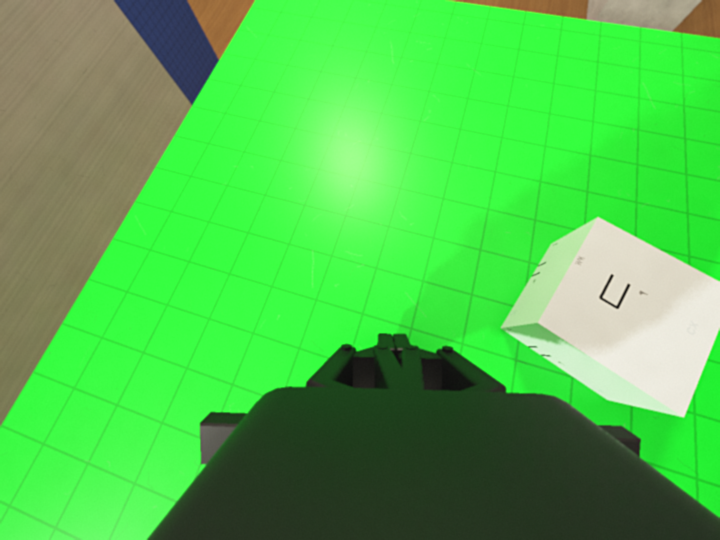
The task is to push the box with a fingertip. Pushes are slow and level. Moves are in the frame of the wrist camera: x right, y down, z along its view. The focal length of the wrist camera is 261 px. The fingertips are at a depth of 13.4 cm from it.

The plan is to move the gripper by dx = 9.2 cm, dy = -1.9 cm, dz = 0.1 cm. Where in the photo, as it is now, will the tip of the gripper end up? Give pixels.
[569, 317]

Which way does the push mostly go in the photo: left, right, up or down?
right

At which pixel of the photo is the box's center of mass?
[602, 311]

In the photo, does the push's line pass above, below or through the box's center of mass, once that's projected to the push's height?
Through it

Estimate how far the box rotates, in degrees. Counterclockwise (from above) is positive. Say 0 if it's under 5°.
0

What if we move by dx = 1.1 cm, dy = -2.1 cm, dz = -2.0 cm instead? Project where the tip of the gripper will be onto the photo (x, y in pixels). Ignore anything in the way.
[423, 322]
